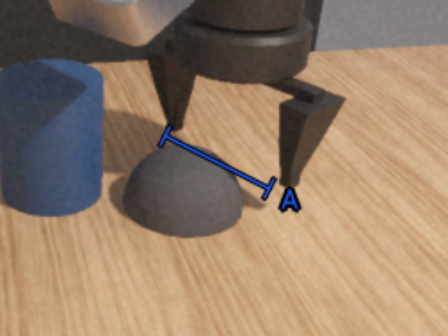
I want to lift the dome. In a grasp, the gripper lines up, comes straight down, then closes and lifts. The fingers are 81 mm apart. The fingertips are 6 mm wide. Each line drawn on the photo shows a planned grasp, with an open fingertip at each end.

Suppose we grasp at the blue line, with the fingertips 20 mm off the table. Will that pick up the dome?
No
